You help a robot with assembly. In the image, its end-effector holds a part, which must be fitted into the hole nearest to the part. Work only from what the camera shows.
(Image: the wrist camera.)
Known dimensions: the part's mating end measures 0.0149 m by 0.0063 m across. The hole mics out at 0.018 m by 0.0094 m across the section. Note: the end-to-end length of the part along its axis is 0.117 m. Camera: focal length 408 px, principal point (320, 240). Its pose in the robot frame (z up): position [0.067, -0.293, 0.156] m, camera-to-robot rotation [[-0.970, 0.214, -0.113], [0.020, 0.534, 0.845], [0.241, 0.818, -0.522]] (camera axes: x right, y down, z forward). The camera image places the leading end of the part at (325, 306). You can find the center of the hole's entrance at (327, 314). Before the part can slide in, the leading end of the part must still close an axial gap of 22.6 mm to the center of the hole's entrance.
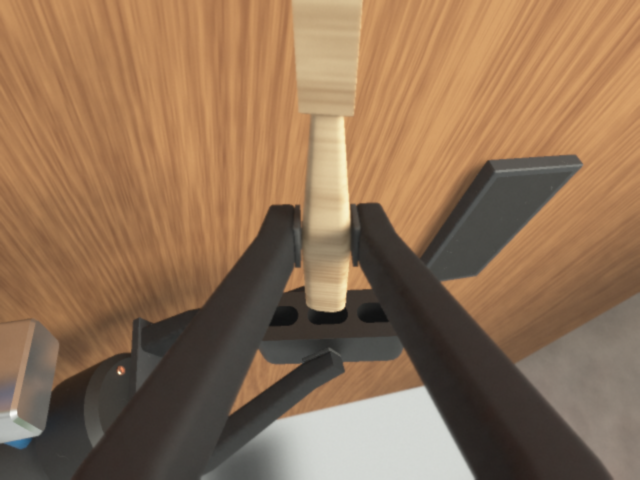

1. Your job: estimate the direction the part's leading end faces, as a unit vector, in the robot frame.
[0.02, 1.00, 0.04]

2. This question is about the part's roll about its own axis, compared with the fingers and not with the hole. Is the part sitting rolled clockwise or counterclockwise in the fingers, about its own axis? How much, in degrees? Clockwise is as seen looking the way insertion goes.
7 deg clockwise

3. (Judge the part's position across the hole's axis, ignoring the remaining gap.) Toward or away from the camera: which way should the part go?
Away from the camera

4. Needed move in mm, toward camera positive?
-6 mm

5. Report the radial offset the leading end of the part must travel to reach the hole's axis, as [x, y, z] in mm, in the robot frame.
[-1.4, 0.0, -5.7]

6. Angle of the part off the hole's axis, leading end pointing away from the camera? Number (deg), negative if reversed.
-3

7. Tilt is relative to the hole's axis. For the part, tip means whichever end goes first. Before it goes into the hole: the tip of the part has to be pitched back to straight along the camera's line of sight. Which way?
Away from the lens

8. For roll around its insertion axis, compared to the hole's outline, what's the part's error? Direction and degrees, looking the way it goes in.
Clockwise 7°
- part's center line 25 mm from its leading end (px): (325, 274)
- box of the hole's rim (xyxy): [307, 304, 347, 324]
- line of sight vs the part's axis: 26 deg
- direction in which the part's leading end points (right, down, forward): [0.01, 0.57, 0.82]
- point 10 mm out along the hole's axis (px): (326, 305)
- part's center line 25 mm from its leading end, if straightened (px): (322, 277)
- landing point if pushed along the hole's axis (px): (327, 327)
